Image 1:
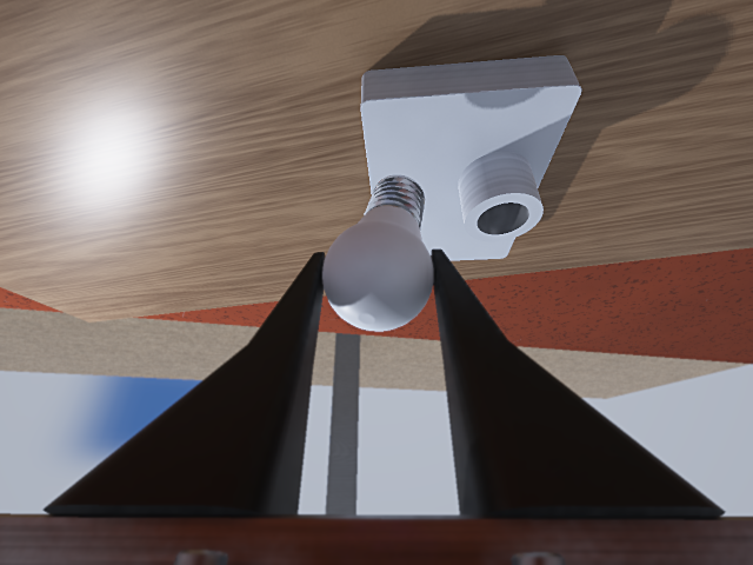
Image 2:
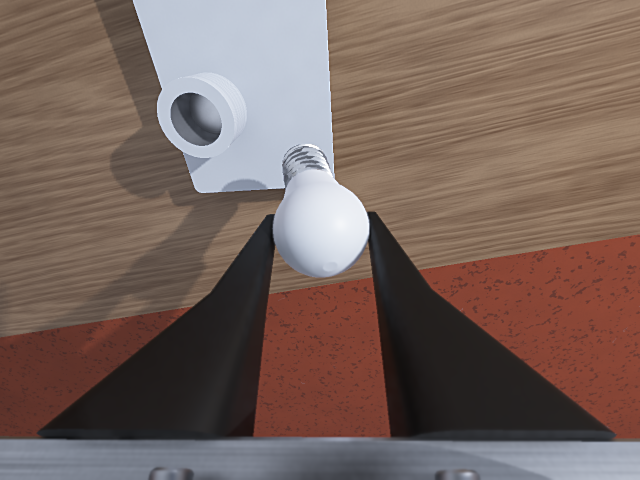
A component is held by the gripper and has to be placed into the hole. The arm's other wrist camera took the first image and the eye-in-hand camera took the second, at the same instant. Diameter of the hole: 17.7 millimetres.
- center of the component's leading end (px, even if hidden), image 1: x=399, y=197
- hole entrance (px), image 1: x=502, y=219
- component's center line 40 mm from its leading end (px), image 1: x=373, y=290
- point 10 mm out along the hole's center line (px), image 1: x=507, y=242
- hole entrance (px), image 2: x=196, y=120
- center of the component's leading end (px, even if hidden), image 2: x=304, y=163
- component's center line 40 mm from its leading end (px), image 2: x=324, y=242
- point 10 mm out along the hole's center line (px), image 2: x=184, y=127
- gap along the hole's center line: 2.5 mm
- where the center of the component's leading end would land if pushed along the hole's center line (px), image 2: x=304, y=161
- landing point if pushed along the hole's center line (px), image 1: x=398, y=191
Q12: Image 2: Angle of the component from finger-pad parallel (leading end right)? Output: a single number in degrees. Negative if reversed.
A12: -11
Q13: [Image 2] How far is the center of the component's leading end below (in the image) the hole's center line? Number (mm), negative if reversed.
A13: +14.2
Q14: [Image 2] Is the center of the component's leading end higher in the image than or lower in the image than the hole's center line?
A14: lower
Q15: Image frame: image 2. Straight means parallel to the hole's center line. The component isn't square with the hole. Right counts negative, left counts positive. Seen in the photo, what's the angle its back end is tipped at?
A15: -11°
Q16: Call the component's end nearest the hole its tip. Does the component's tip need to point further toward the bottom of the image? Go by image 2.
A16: Yes
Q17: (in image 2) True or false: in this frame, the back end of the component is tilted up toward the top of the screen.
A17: False
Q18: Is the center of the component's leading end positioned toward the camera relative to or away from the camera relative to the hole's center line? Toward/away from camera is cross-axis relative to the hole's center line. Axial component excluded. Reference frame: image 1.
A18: toward
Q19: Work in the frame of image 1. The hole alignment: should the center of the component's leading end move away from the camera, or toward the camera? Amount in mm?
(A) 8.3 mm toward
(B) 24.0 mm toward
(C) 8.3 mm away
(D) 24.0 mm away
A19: D
